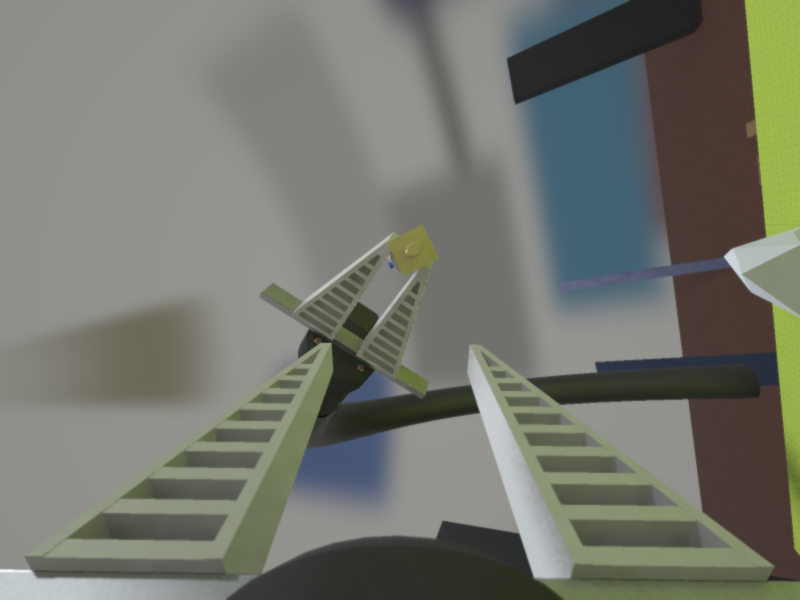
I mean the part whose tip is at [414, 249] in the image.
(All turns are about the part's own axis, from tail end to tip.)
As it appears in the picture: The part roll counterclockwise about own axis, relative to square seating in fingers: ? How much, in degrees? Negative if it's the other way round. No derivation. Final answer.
-29

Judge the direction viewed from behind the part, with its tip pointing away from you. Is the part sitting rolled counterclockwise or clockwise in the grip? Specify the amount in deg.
counterclockwise, 29 degrees
